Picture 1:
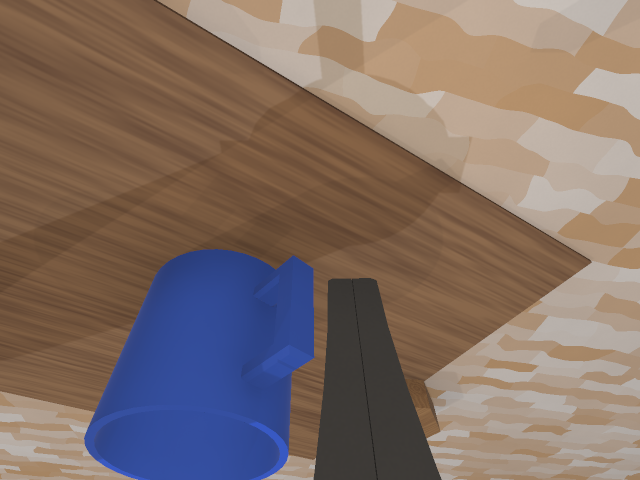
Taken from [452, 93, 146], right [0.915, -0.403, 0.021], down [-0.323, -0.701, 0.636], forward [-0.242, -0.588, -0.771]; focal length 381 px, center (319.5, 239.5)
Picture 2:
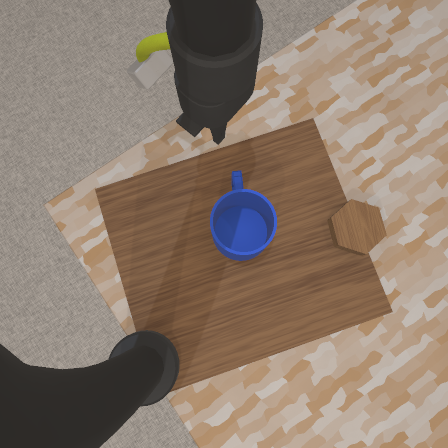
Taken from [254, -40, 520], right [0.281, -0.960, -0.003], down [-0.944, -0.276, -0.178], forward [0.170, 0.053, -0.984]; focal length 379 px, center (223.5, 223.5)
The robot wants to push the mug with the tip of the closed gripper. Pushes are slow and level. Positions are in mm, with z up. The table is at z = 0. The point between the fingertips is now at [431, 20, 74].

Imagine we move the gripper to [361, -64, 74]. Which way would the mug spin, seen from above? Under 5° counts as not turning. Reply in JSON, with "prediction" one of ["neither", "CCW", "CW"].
{"prediction": "CW"}
